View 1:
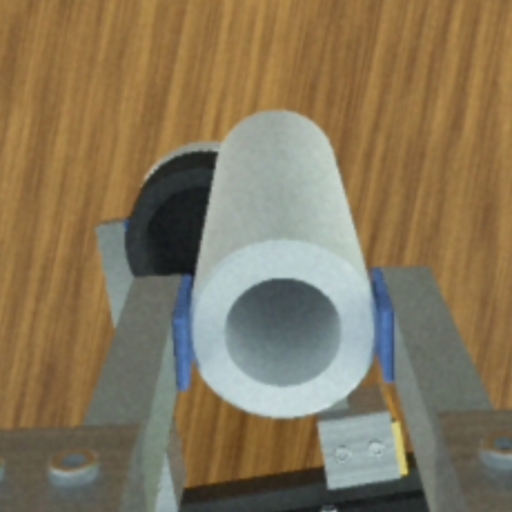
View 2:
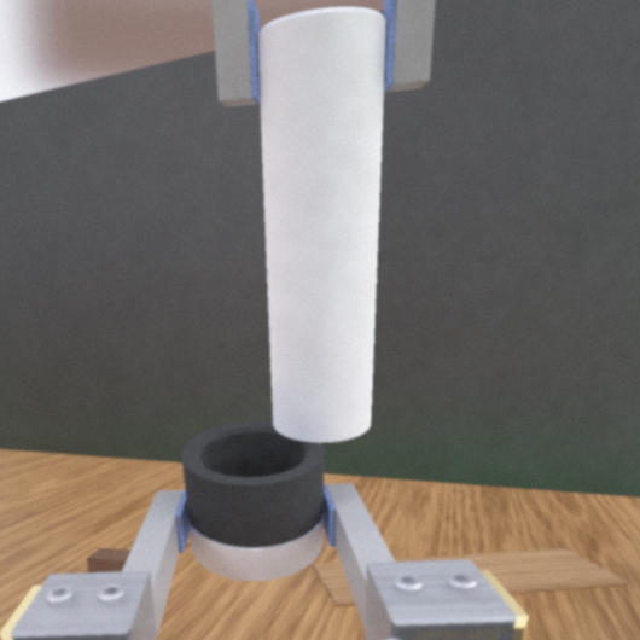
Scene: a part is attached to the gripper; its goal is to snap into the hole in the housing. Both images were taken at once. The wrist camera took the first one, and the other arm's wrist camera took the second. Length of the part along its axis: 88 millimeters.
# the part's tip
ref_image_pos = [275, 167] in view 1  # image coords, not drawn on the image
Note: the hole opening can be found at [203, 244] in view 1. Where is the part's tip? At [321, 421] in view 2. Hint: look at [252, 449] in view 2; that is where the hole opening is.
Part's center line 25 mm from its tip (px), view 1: [277, 200]
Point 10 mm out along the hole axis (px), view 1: [201, 259]
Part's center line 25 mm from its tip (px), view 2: [321, 330]
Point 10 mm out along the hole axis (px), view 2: [251, 412]
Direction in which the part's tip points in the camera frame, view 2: [0.07, 0.91, 0.41]
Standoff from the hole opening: 0.3 mm
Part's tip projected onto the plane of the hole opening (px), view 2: [321, 422]
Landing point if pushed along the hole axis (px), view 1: [275, 167]
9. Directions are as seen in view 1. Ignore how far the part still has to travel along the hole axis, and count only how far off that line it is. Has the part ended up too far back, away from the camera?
No
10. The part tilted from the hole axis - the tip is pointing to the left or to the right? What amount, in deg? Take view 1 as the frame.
Right, 1°
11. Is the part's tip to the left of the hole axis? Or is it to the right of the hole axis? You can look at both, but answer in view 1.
Right
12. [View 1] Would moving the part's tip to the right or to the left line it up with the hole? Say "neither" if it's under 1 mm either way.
Left
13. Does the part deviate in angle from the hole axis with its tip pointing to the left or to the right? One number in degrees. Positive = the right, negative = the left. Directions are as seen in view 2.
1
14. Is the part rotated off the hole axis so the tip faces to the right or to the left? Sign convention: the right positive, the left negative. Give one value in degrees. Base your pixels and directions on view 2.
1
